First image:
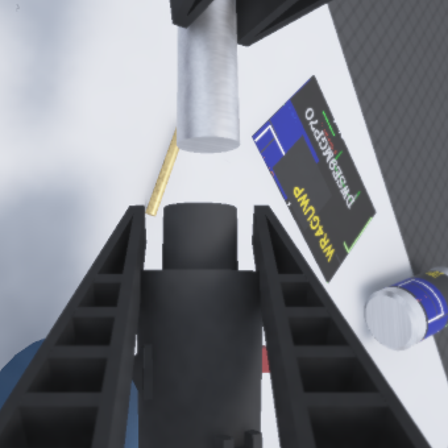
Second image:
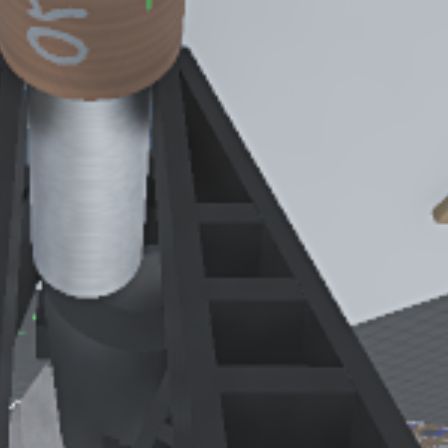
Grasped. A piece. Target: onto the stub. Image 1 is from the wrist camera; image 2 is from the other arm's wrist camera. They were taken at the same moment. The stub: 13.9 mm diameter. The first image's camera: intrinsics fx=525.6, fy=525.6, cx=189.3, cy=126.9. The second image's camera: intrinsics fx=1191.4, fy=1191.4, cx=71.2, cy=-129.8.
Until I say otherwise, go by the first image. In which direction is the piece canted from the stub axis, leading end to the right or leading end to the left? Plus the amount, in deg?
right, 1 deg
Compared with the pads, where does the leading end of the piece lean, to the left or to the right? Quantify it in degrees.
right, 1 deg
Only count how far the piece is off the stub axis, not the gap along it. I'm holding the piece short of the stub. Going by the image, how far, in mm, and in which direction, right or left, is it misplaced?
2.0 mm, left
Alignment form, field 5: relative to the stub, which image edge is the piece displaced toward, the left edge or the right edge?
Left edge
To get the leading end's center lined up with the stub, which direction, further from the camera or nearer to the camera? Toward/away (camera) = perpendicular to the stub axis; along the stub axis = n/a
nearer
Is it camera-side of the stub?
No.
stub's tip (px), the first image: [208, 145]
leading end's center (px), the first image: [200, 207]
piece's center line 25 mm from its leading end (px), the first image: [199, 316]
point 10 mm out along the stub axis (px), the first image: [208, 190]
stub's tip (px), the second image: [87, 247]
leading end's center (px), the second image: [141, 198]
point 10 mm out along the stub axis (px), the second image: [86, 291]
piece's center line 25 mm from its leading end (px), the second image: [135, 293]
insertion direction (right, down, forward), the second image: [0.00, -0.78, -0.63]
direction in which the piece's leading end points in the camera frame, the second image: [0.00, -0.76, -0.65]
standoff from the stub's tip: 10.9 mm
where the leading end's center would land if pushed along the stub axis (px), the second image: [144, 150]
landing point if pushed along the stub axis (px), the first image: [199, 163]
